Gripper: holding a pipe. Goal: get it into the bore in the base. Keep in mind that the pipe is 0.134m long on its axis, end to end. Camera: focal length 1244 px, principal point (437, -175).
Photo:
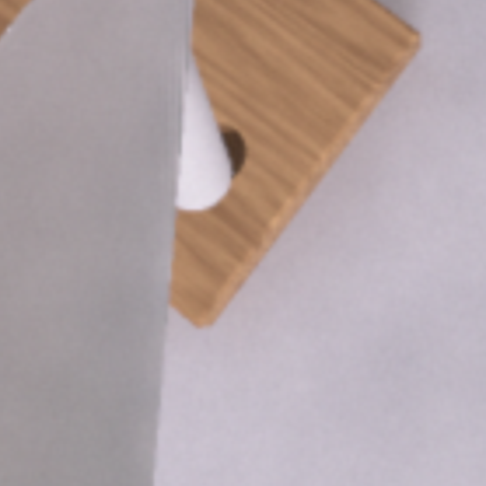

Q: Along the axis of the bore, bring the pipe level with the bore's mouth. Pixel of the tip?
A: (231, 193)
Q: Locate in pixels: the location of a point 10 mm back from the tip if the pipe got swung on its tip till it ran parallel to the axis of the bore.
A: (185, 170)
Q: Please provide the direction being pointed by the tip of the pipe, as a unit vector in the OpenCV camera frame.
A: [0.00, 0.60, 0.80]
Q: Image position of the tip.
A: (197, 176)
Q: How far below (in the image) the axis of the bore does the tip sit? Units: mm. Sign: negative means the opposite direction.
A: 7
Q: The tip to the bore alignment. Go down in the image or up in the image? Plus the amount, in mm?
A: 7 mm up
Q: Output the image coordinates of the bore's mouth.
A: (216, 153)
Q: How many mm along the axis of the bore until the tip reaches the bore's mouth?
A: Unclear from nearly end-on: roughly 31 to 57 mm. A side view would settle it.
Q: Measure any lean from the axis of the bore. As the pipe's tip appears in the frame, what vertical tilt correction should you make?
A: Tip tilted up
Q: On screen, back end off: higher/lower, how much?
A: Higher, 16°
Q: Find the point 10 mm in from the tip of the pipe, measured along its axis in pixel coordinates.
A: (187, 152)
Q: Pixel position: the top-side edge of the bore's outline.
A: (218, 123)
